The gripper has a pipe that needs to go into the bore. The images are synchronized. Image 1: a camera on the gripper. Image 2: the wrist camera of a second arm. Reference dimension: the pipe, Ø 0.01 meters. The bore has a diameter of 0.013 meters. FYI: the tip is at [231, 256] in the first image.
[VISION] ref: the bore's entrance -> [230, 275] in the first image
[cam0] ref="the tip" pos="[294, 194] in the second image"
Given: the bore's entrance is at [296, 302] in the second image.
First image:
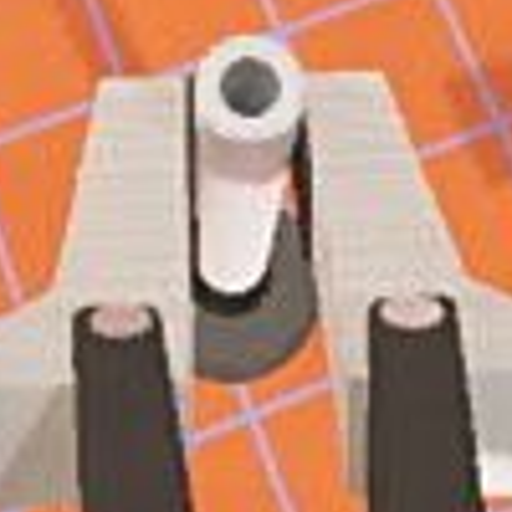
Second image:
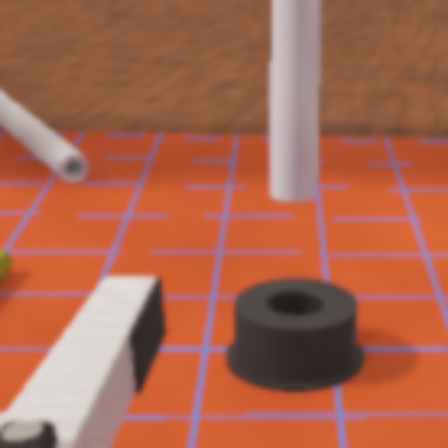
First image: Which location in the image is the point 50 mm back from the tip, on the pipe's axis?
[238, 193]

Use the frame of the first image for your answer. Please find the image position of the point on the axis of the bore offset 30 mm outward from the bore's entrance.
[232, 243]

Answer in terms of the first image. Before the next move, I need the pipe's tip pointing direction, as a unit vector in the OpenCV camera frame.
[0.00, 0.35, 0.94]

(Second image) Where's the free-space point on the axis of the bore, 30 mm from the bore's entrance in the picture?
[299, 175]

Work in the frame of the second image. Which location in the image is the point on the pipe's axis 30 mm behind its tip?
[295, 59]

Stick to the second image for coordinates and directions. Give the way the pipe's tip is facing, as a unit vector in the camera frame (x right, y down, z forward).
[-0.04, 0.96, 0.29]

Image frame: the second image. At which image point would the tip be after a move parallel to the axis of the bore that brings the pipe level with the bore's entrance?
[291, 301]

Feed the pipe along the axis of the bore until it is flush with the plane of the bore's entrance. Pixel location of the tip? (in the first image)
[230, 282]

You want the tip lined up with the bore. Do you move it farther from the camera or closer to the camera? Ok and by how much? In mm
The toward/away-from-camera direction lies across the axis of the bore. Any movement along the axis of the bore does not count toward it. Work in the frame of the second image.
0 mm

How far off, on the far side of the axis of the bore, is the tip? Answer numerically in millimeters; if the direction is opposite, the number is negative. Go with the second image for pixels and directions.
0
